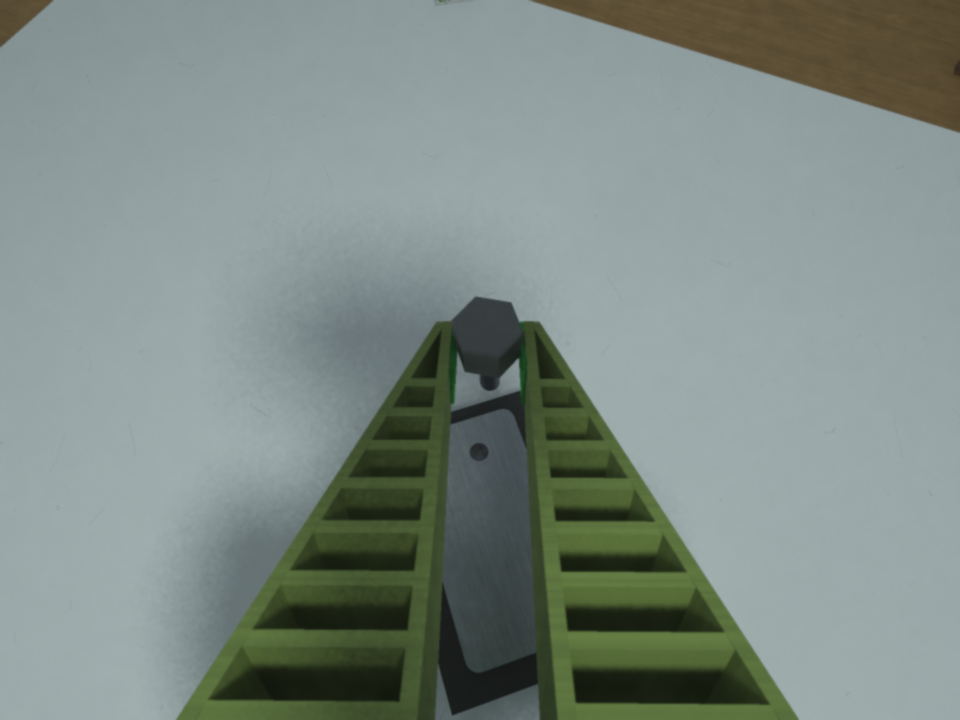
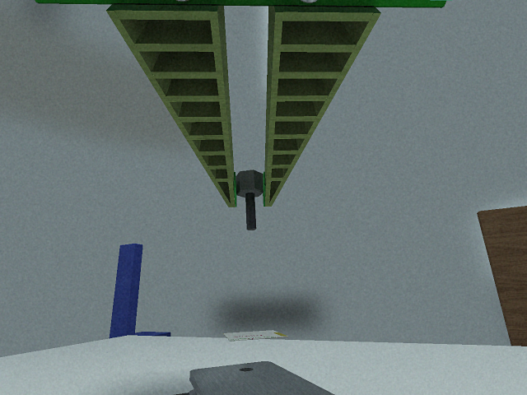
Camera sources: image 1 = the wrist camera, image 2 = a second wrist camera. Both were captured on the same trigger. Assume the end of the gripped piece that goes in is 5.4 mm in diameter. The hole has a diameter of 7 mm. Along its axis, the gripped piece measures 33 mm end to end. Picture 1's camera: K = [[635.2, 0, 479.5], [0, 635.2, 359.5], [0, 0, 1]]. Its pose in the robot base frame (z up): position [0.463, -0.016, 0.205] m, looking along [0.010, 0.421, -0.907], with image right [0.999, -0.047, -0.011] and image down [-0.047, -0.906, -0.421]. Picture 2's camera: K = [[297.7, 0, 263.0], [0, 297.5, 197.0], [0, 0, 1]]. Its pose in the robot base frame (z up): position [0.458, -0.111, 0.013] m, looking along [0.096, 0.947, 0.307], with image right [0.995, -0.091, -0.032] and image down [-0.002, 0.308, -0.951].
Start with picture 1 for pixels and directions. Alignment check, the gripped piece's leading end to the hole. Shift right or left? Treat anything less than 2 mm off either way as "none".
Left
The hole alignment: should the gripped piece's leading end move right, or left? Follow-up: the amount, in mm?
3.8 mm left
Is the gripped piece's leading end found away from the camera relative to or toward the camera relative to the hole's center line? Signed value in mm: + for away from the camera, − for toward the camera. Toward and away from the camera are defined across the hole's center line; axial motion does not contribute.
-1.2
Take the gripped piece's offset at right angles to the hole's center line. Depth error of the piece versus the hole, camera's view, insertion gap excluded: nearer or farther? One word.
nearer
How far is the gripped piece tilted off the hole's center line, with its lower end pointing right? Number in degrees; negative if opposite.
1
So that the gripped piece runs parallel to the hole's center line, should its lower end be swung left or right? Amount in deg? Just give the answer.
1° left
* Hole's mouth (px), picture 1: (479, 451)
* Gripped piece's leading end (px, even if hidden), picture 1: (489, 382)
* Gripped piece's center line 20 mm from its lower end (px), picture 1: (488, 350)
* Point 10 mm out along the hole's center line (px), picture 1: (478, 443)
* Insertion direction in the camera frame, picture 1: [0.01, 0.42, 0.91]
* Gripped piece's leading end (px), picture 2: (251, 229)
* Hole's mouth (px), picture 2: (246, 369)
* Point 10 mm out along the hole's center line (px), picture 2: (246, 346)
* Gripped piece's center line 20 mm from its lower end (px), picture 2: (250, 195)
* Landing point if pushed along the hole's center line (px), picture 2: (254, 369)
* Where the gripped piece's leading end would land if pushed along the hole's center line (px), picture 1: (489, 455)
